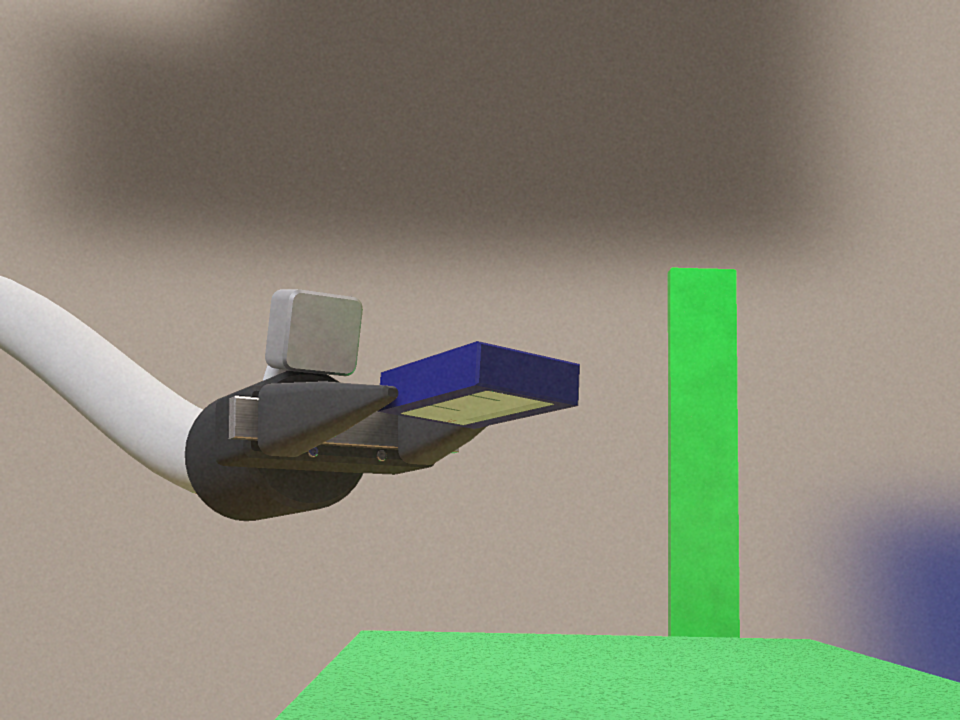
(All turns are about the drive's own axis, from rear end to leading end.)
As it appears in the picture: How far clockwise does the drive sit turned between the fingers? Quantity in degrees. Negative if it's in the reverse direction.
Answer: +5
